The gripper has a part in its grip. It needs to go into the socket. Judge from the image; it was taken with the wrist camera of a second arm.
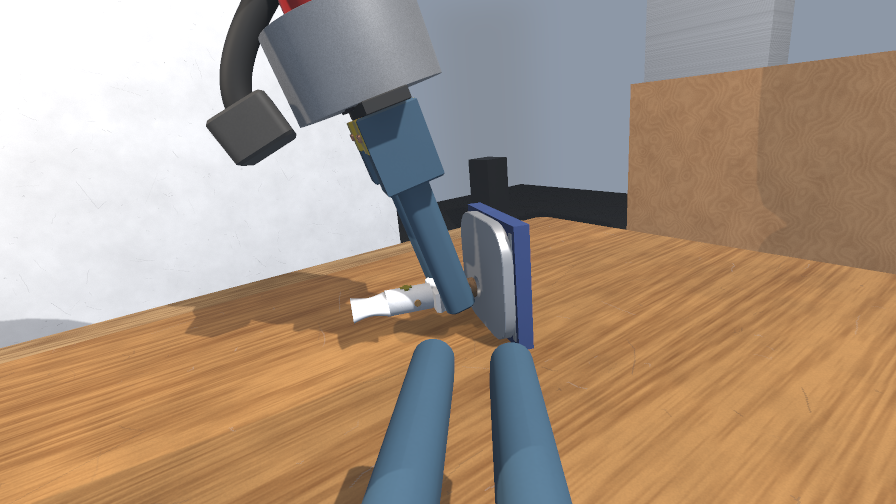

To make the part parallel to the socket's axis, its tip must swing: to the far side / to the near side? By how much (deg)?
0°
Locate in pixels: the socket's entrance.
[476, 286]
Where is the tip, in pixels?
[474, 286]
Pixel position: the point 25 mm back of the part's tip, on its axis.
[435, 294]
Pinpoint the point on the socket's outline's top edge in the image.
[474, 276]
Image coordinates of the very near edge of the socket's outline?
[479, 285]
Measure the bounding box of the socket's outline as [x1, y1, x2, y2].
[473, 276, 480, 296]
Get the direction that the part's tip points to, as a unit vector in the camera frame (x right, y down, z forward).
[0.96, -0.16, 0.24]
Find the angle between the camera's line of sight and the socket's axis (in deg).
73
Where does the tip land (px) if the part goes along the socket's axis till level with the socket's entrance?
[476, 286]
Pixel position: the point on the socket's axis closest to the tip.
[474, 286]
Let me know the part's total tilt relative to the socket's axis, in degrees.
0
